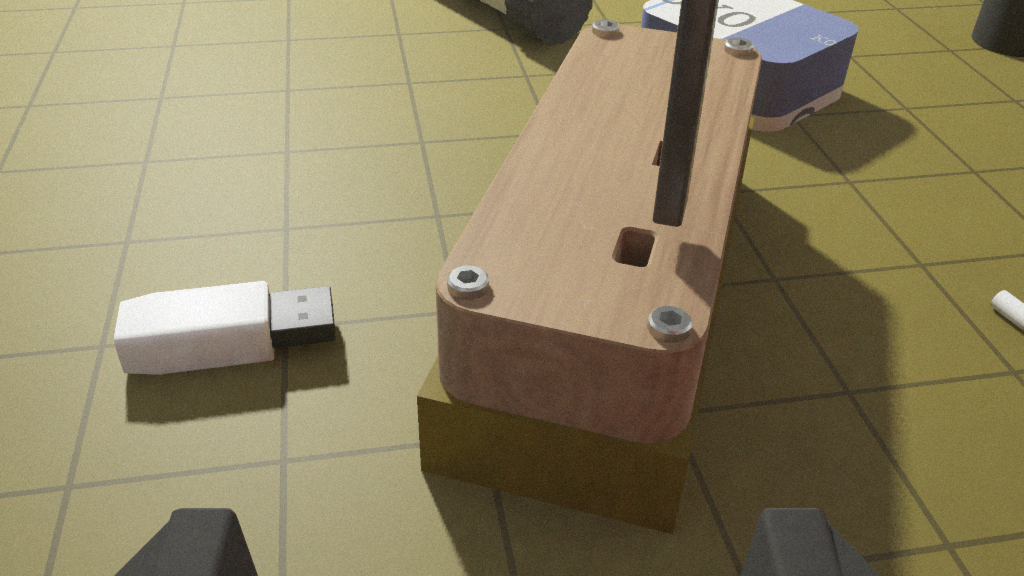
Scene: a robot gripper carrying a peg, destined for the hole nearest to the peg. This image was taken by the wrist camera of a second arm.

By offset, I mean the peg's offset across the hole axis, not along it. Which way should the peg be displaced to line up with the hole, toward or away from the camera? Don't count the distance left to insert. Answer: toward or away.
toward

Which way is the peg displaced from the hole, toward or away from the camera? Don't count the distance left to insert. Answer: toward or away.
away

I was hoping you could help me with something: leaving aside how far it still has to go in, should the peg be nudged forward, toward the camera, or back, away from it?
forward

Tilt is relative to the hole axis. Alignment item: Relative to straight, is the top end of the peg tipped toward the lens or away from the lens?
The top end is tipped 1.5° away from the lens.

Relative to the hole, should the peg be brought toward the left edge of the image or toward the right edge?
It should be brought toward the left edge.
